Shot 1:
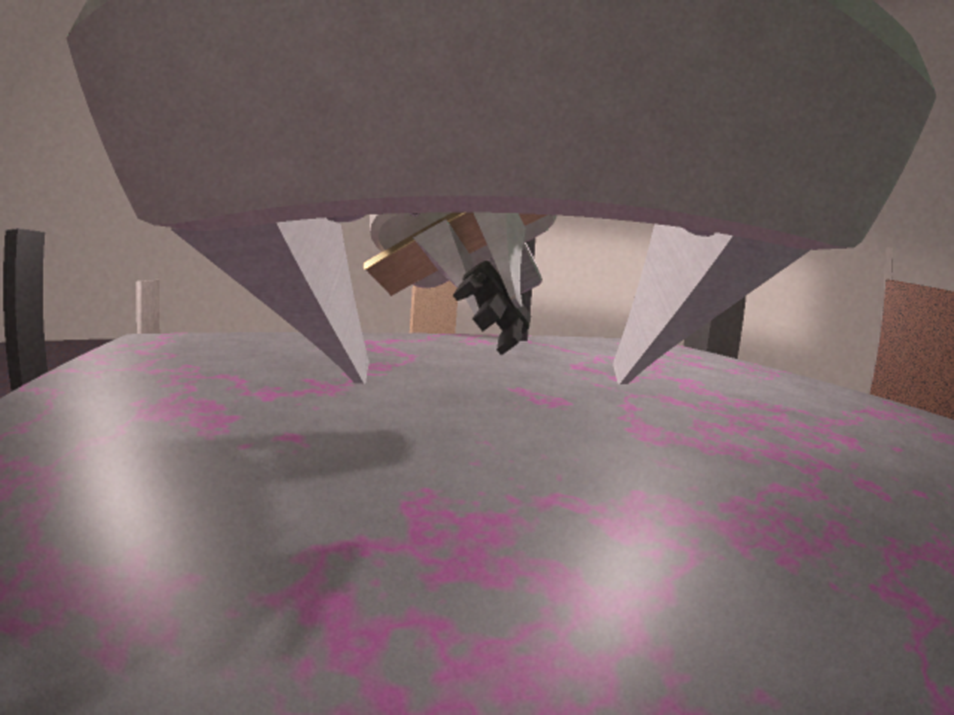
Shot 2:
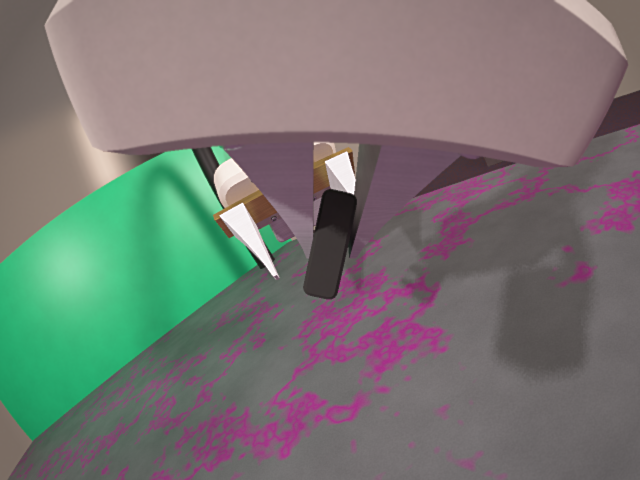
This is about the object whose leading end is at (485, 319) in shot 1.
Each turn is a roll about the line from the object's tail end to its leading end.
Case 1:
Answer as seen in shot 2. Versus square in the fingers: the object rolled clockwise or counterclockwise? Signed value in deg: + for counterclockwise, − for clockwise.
-11

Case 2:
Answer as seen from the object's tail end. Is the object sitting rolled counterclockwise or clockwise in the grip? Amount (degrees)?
11 degrees clockwise
